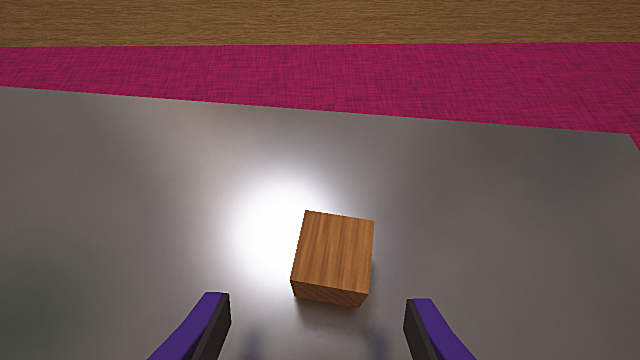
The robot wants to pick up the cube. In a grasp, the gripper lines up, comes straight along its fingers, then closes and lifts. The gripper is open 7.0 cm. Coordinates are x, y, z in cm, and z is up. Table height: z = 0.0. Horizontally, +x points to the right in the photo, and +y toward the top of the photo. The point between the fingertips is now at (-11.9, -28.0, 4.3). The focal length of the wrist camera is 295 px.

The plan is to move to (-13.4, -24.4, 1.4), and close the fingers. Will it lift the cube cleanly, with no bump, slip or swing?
No.
